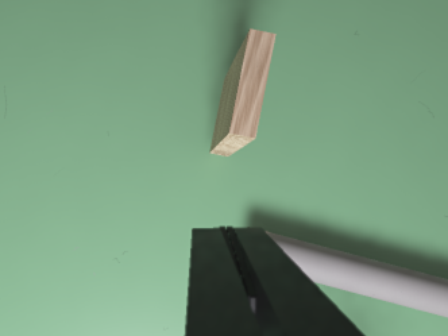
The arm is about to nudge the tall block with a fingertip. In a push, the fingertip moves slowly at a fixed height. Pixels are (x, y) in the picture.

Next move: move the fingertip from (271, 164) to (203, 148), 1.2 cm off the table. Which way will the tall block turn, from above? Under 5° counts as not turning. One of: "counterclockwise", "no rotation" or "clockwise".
clockwise
